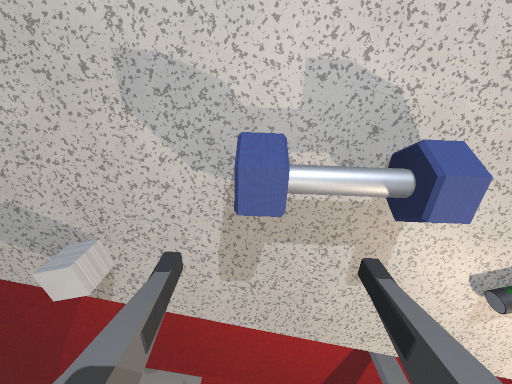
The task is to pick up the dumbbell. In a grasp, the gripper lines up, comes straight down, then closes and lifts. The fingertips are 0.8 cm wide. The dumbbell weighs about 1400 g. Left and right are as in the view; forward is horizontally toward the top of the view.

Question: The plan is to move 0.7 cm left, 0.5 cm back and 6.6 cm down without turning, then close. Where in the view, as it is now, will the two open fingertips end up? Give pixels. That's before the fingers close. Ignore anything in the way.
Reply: [200, 206] and [312, 210]

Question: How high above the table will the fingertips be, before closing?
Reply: 4.9 cm

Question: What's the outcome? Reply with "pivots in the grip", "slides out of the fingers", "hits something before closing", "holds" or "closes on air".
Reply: slides out of the fingers

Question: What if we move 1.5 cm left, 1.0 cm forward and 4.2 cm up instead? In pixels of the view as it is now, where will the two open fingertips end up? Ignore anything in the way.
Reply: [83, 330] and [373, 338]

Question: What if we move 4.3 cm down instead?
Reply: [202, 216] and [332, 221]

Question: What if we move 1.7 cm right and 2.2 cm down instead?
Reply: [223, 234] and [372, 239]

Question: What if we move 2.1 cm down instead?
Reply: [193, 235] and [343, 240]
